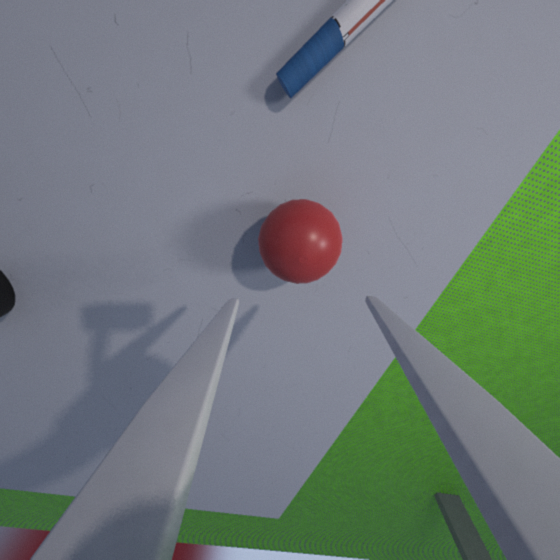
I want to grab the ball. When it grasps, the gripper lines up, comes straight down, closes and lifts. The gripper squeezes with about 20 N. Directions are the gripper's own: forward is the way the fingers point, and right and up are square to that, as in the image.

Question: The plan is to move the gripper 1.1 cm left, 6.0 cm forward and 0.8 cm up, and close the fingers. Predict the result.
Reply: A finger hits the ball on the way in.

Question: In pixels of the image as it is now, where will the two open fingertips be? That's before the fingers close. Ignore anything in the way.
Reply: (235, 245) and (326, 244)

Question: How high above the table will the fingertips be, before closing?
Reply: 4.1 cm
